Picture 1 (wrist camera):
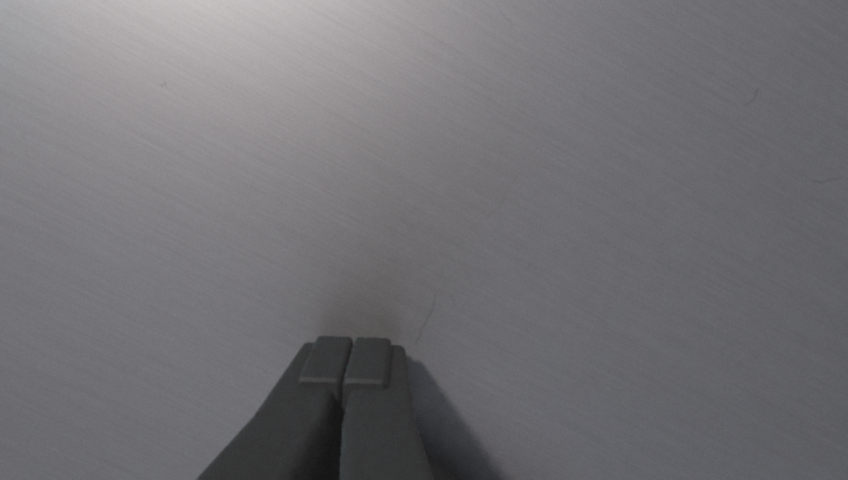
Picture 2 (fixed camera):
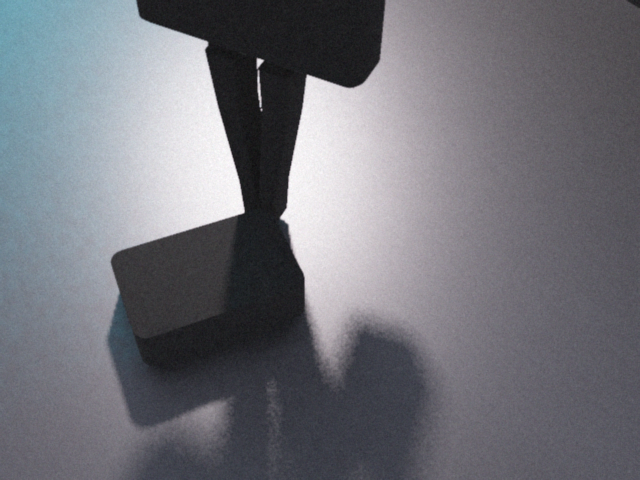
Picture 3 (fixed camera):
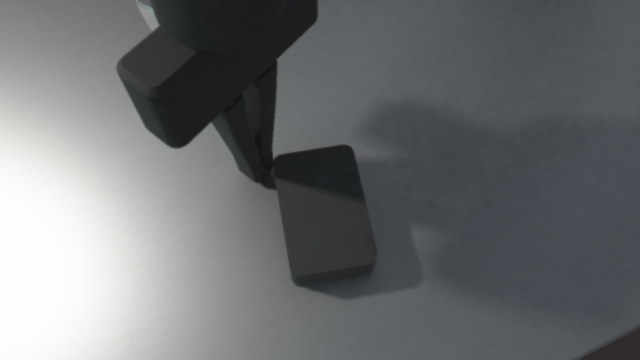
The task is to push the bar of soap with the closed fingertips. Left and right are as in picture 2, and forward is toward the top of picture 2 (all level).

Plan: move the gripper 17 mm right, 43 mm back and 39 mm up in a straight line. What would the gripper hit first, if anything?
The bar of soap
